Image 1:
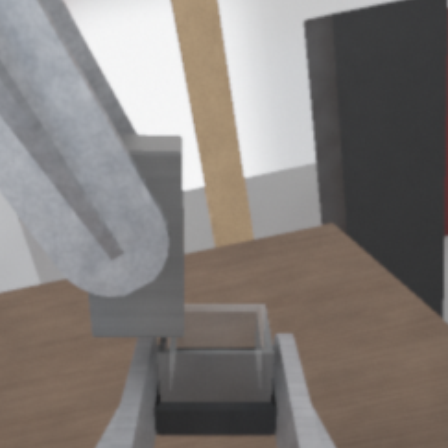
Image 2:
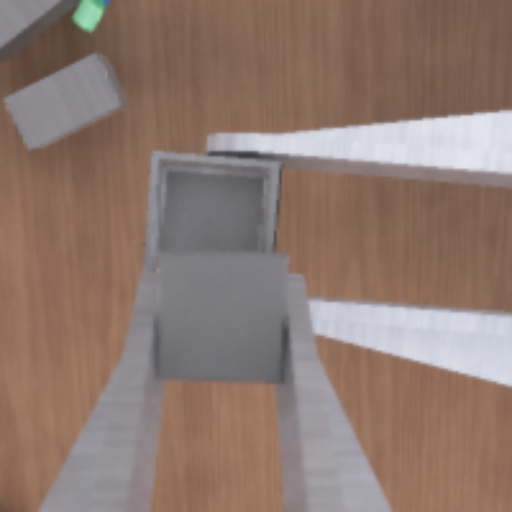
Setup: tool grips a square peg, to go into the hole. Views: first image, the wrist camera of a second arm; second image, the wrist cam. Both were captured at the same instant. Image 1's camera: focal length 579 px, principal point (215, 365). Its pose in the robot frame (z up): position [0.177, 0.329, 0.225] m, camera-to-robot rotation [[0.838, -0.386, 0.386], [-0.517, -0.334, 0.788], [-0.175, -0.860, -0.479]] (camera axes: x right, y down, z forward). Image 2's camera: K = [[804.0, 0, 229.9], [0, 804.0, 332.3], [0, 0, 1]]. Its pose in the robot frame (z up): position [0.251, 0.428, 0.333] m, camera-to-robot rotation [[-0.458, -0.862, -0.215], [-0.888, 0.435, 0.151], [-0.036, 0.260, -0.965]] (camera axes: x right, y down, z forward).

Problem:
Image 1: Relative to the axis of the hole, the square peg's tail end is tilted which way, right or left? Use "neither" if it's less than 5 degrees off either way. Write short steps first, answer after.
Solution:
Leading end at (141, 318)
30 mm back along its center line: (135, 193)
If it were straight, that would be at (132, 193)
The difference has a component of 3.5 px right
At about 4.67 px/mm, that's 3.5 / 4.67 = 0.7 mm
Its tail end leans asin(0.7 / 30) = 1° that way, so its leading end points left
Answer: neither
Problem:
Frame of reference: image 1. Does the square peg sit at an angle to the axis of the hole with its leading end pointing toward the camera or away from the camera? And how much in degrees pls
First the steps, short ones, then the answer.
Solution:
If it were straight, the square peg would be seen about 64° from end-on
It's seen about 64° from end-on
Its tail end leans 64 - 64 = 0°
Answer: 0 degrees
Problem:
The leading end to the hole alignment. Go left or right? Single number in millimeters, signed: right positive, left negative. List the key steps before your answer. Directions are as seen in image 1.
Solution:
Leading end at (141, 318), hole at (215, 326)
Gap along the axis ≈ 4.1 mm
Pushed straight in, it lands at (142, 333)
Its miss has a component of 73.4 px left
Scale that way ≈ 4.04 px/mm
Offset = 73.4 / 4.04 = 18.2 mm
Answer: 18.2
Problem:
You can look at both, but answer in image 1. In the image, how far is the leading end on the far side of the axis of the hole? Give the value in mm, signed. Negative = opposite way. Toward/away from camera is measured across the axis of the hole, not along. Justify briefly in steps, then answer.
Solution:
Leading end at (141, 318), hole at (215, 326)
Gap along the axis ≈ 4.1 mm
Pushed straight in, it lands at (142, 333)
Its miss has a component of 4.9 px toward the camera
Scale that way ≈ 1.86 px/mm
Offset = 4.9 / 1.86 = 2.6 mm
Answer: -2.6
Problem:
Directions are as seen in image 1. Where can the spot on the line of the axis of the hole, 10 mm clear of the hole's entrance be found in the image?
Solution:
(215, 289)
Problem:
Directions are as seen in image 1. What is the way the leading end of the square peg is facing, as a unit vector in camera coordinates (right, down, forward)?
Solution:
[-0.02, 0.86, 0.51]
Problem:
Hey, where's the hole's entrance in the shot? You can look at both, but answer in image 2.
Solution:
(211, 220)
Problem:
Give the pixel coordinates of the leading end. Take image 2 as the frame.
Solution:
(222, 308)
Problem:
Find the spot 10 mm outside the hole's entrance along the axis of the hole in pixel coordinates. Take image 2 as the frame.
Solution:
(210, 218)
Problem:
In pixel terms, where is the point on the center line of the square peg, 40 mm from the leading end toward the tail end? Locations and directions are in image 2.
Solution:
(221, 317)
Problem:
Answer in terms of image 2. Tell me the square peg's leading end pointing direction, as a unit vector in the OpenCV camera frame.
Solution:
[0.00, -0.06, 1.00]
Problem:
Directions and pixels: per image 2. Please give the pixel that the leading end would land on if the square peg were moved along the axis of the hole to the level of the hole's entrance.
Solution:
(222, 307)
